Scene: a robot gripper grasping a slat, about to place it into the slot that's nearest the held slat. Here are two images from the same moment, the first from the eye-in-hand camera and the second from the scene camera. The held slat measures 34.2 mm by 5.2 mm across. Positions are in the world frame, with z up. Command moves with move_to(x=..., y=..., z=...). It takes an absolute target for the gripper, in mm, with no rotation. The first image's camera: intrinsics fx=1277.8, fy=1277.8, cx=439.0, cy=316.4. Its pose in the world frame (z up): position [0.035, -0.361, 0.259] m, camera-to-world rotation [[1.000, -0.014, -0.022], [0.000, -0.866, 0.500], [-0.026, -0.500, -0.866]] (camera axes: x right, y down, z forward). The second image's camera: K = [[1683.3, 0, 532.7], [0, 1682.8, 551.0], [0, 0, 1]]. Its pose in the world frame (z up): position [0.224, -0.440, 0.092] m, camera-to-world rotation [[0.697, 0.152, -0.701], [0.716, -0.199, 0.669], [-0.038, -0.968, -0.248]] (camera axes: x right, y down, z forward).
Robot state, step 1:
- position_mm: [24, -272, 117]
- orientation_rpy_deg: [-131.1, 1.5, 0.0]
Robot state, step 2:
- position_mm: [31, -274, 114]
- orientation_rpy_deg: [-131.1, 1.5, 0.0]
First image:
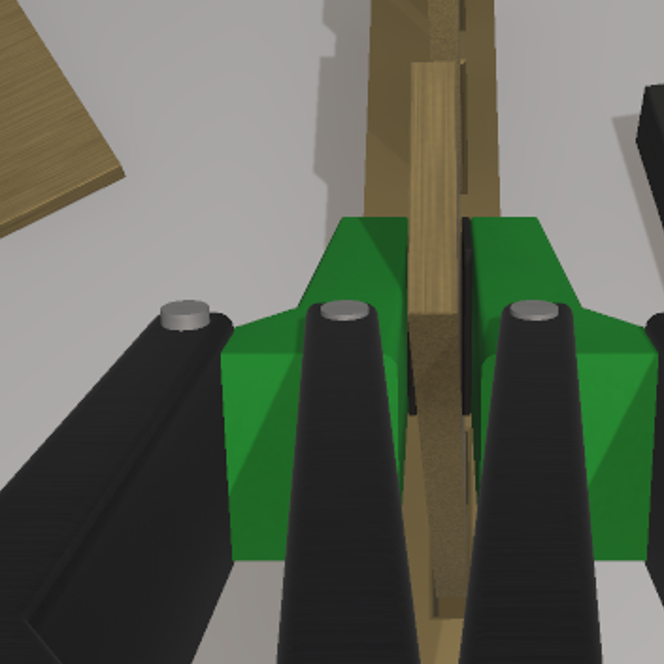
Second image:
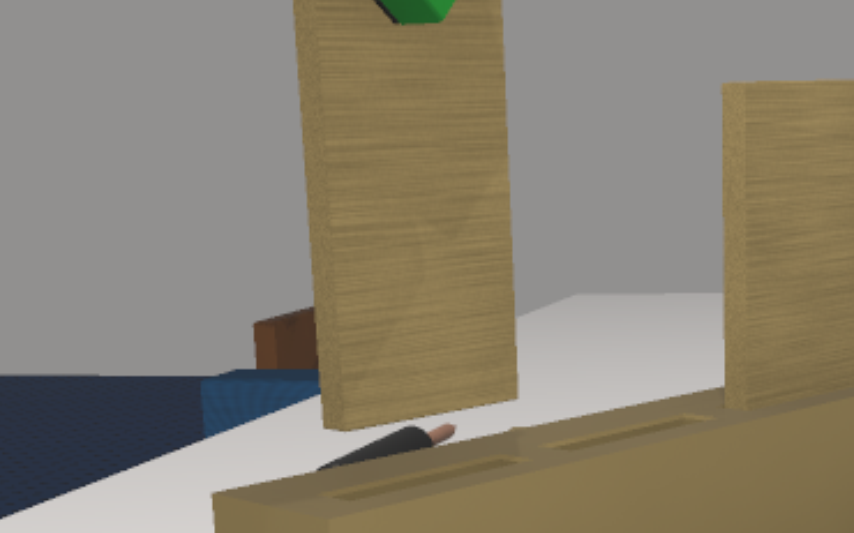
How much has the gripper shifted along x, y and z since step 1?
[7, -2, -3]
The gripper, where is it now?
[31, -274, 114]
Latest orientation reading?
[-131.1, 1.5, 0.0]
